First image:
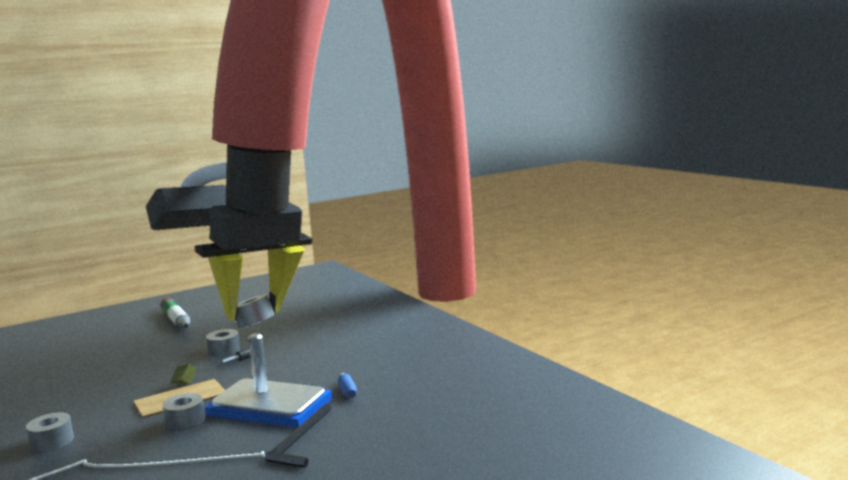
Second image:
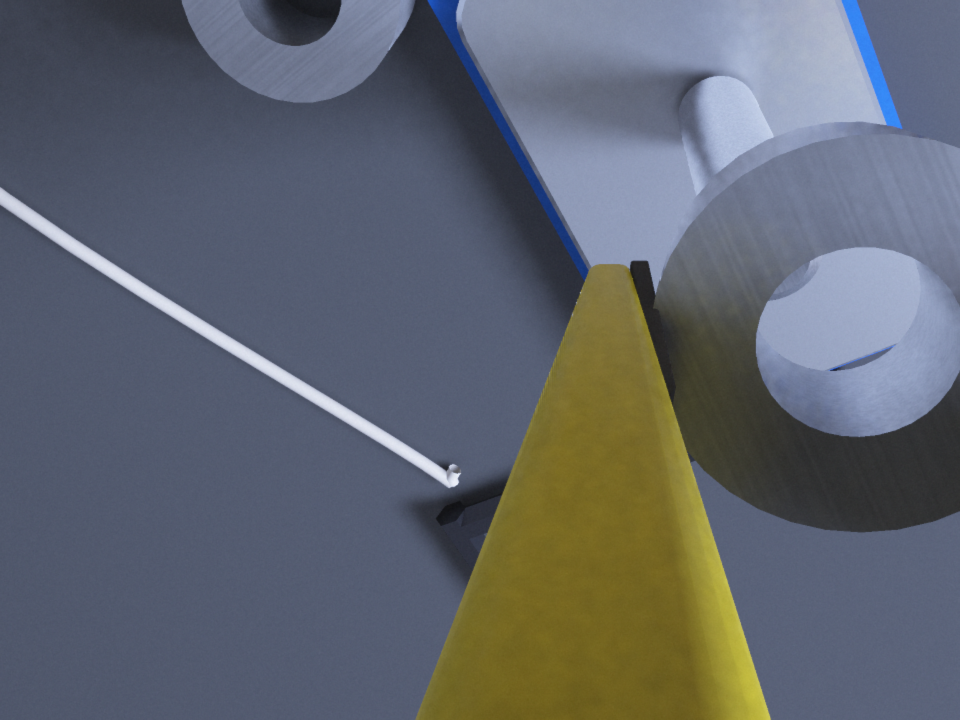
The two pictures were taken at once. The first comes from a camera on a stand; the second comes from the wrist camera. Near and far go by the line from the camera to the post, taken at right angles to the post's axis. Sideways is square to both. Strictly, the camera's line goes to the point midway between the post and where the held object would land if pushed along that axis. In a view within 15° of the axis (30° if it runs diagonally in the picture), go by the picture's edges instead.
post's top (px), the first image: [254, 335]
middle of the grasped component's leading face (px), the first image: [256, 320]
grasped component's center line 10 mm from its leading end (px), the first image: [252, 309]
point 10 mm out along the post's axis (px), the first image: [253, 323]
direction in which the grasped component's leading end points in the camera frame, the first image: [0.33, 0.94, 0.12]
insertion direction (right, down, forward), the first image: [0.06, 0.97, 0.23]
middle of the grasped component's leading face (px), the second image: [833, 294]
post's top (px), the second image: [770, 260]
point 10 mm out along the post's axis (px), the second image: [787, 306]
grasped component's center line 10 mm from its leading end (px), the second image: [845, 319]
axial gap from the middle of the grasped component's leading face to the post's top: 11.0 mm
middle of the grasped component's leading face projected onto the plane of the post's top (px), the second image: [810, 244]
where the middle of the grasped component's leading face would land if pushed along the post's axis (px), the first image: [257, 333]

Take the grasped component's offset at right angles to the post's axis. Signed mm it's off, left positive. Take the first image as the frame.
-2.5 mm

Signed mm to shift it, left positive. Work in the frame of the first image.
2.5 mm

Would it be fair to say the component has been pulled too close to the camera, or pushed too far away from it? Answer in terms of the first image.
pushed

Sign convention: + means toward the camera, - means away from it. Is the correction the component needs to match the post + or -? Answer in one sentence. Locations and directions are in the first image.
The correction is +.

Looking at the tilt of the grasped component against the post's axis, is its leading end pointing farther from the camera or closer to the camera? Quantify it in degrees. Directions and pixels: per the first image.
10° closer

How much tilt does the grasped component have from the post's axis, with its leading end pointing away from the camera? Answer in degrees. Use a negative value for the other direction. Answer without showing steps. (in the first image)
-10

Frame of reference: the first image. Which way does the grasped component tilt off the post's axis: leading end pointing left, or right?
right

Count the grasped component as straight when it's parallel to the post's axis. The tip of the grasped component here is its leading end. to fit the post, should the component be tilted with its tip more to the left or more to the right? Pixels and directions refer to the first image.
left
